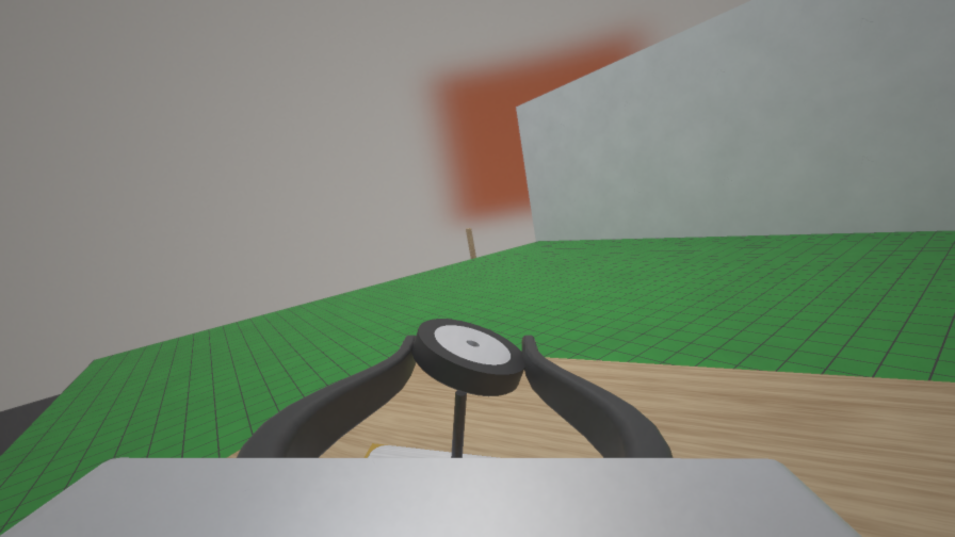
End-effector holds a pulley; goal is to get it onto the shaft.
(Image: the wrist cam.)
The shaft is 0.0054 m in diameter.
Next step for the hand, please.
Swing the pulley's back end 14° left, pivoting on its leading end. Shift the pulley 0.12 cm left and 0.23 cm farther from the camera. Then guide it straight on.
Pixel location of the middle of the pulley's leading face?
[465, 364]
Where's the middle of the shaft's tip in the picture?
[461, 392]
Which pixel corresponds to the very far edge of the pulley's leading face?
[467, 342]
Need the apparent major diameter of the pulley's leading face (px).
112
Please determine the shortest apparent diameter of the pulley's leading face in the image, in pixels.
49
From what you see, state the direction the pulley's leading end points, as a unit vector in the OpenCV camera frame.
[-0.31, 0.93, 0.19]
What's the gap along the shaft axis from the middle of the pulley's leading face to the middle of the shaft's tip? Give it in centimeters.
1.48 cm
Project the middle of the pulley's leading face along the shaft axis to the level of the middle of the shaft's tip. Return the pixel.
[463, 395]
